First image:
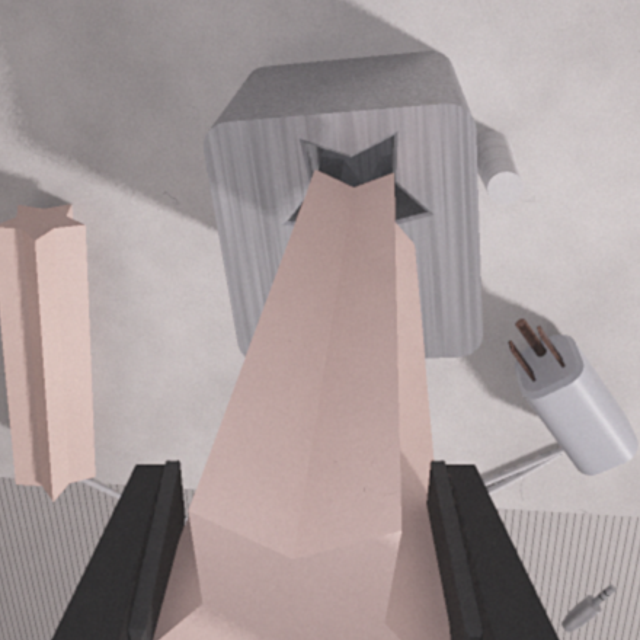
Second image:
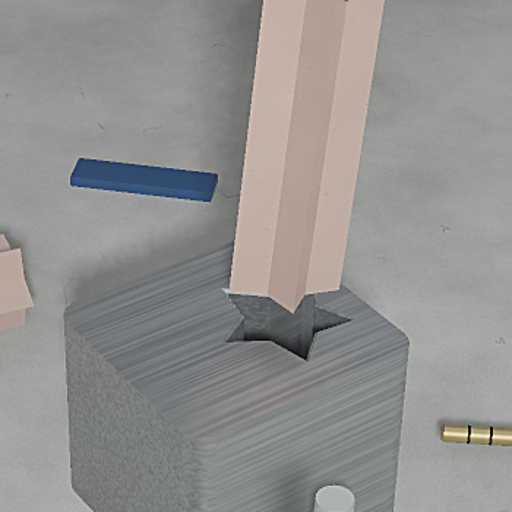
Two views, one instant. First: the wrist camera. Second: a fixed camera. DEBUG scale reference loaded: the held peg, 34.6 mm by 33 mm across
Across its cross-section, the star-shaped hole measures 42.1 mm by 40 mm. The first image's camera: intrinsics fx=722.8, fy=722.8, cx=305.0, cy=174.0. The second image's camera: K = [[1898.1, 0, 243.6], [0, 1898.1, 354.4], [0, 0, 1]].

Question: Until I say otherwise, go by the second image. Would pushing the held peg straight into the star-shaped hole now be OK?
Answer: No. Tilt the held peg's rear end 5° to the left and 4° toward the viewer, pivoting on its tip. Turn it 7° anticlockwise, as seen from its rear end. Then push it straight in.
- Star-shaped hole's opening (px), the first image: x=354, y=196
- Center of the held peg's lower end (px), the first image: x=352, y=222
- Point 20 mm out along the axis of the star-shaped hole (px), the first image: x=351, y=226
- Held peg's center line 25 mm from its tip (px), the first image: x=347, y=256
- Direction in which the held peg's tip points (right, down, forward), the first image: [0.11, -0.27, 0.96]
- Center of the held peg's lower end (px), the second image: x=280, y=280
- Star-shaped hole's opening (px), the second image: x=283, y=316
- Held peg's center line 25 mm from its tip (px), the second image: x=290, y=210
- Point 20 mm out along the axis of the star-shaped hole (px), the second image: x=285, y=264
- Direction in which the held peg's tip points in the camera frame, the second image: [-0.10, 0.82, 0.56]
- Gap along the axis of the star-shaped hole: 14.3 mm
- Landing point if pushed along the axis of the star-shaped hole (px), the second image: x=279, y=317
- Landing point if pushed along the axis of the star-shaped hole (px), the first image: x=354, y=201
